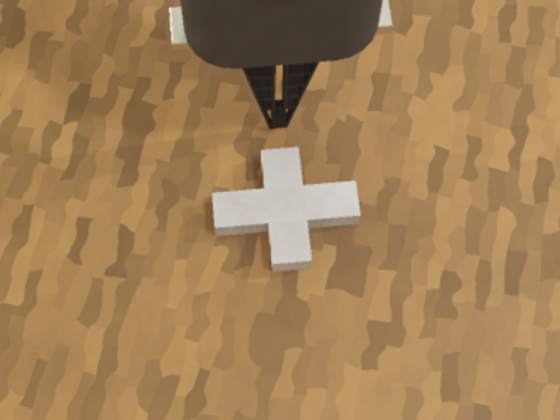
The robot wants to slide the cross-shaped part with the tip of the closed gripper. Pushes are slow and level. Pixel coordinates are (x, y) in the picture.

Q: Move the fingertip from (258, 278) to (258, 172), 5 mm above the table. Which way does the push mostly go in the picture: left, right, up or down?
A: up

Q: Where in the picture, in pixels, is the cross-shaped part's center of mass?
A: (285, 208)

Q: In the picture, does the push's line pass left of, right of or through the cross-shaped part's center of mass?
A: Left of it

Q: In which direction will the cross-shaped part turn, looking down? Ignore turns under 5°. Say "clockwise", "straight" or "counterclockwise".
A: clockwise
